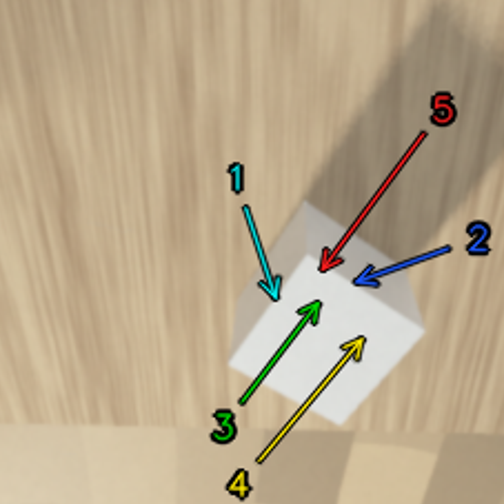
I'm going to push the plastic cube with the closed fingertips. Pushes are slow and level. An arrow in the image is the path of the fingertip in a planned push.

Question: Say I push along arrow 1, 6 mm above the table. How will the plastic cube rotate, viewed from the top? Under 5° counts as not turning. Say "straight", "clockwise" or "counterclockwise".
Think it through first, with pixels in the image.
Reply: The push goes from (245, 207) to (275, 297).
In the image, it goes mostly down.
The center of mass is at (322, 314). Projected to the push's height, it's at (320, 293).
The push's line passes left of the center of mass.
Pushing down, left of the center of mass, turns it counterclockwise.
Answer: counterclockwise
